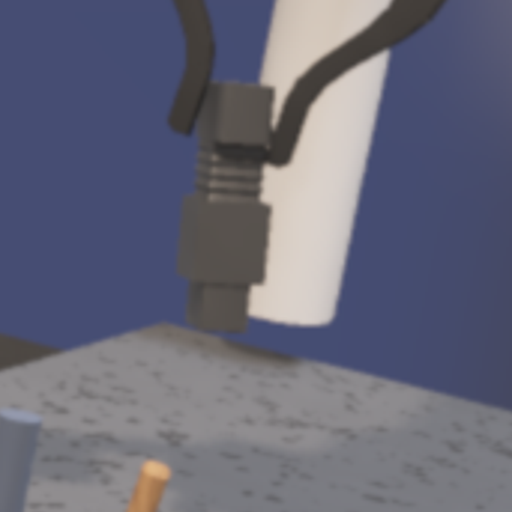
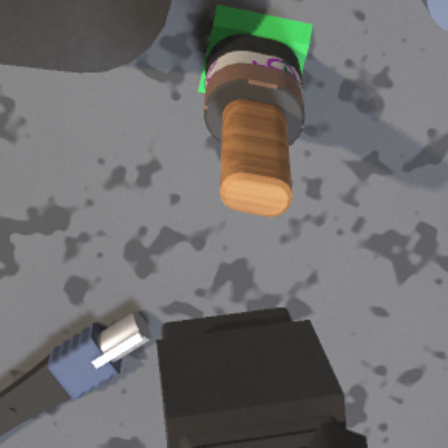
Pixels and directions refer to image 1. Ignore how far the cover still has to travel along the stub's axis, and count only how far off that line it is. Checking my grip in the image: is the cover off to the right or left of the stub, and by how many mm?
Right, 2 mm

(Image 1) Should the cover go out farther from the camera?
Yes

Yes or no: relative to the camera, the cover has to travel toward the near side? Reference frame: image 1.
No

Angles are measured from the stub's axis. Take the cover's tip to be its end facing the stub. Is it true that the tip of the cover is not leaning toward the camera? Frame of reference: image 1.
No

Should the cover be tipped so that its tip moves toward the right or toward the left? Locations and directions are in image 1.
Its tip should move toward the left.

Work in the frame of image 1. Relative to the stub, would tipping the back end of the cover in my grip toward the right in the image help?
Yes

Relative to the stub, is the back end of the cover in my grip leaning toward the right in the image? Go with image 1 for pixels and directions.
No
